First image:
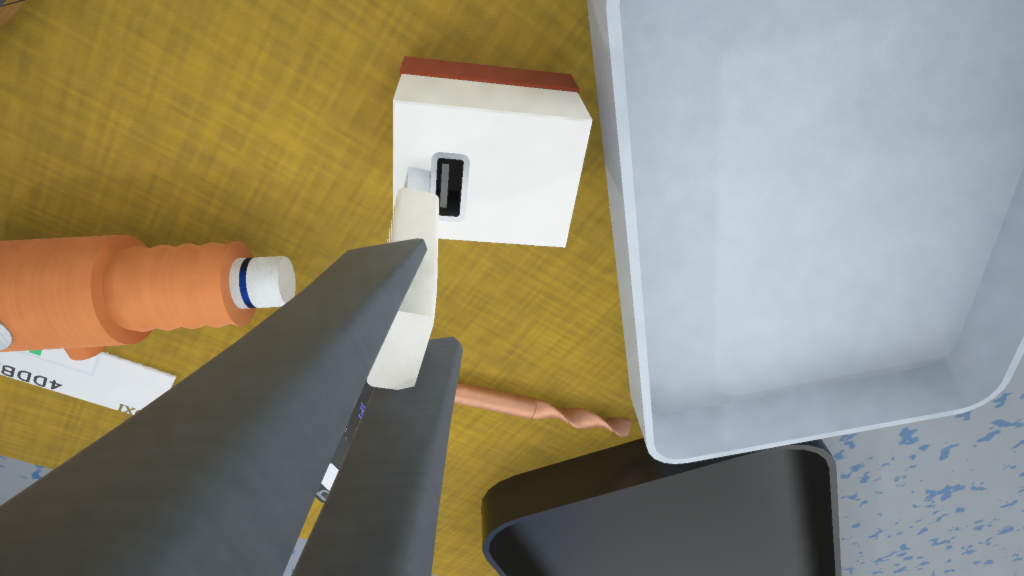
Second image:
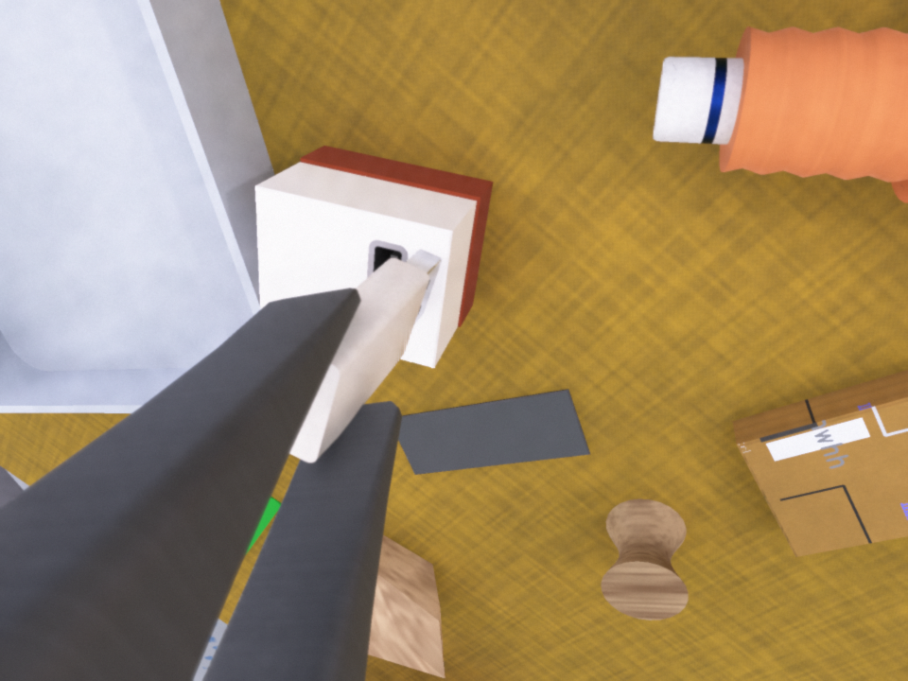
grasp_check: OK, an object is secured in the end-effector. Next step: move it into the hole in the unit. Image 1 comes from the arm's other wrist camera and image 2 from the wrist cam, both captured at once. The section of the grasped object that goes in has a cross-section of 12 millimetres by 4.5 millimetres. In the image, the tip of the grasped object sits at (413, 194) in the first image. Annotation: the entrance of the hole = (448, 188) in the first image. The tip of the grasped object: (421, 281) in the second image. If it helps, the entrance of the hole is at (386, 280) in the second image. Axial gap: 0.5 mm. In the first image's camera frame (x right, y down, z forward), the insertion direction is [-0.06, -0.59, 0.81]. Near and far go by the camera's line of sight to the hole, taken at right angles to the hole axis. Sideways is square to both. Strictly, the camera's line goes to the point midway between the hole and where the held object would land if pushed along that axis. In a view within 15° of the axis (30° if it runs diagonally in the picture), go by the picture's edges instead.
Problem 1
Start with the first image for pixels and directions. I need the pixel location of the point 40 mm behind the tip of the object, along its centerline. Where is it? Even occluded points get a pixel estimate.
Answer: (400, 335)
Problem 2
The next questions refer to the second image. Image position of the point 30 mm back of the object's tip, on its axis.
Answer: (350, 357)
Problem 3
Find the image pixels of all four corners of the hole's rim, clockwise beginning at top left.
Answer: (375, 245), (402, 251), (396, 313), (370, 306)
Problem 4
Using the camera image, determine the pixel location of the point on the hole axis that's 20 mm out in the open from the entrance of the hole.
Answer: (340, 332)
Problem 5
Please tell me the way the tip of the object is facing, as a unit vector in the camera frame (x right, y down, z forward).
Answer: [0.29, -0.43, 0.86]
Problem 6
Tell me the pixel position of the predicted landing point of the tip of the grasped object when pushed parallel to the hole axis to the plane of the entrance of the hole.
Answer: (422, 280)
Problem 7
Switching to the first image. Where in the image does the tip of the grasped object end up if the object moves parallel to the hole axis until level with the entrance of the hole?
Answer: (413, 193)
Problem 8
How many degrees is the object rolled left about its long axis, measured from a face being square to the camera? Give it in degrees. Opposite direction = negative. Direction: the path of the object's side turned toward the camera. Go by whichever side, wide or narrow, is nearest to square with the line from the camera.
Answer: -7
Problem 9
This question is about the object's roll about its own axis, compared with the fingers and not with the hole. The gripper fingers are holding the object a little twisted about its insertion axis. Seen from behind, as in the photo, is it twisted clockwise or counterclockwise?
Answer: Clockwise
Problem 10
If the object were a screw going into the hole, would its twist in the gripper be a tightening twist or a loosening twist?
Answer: It would be a tightening twist of 30 degrees.
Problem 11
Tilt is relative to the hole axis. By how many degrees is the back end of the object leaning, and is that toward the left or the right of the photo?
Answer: 2°, toward the right.
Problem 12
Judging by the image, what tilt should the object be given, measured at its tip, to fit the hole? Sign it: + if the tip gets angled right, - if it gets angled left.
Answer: 2°
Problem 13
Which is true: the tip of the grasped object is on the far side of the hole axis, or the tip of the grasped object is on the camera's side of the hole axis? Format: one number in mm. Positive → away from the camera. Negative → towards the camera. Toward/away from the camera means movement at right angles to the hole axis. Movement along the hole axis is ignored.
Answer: 2.1
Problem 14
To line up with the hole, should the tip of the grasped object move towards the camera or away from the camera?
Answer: Towards
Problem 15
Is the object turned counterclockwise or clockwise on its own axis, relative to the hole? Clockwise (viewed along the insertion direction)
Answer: Clockwise
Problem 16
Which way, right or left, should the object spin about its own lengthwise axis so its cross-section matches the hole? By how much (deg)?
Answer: Left, 10°
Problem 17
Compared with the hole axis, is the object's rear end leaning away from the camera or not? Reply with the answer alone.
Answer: Yes
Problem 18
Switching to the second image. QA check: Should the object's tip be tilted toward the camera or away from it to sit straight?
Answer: The tip should be tilted 2° toward the camera.
